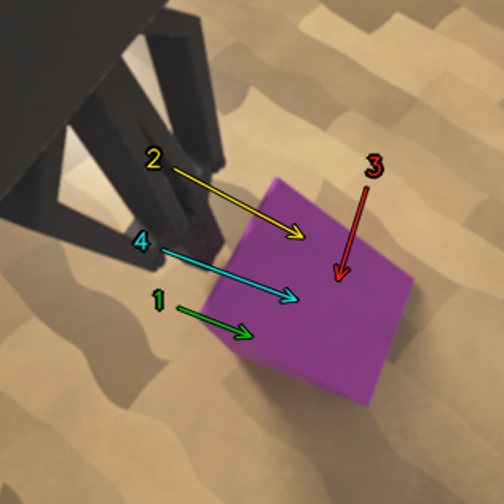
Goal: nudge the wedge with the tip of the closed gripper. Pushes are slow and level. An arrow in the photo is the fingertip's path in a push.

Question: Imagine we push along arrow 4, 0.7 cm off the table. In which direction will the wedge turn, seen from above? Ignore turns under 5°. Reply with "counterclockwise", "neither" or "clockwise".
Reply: neither
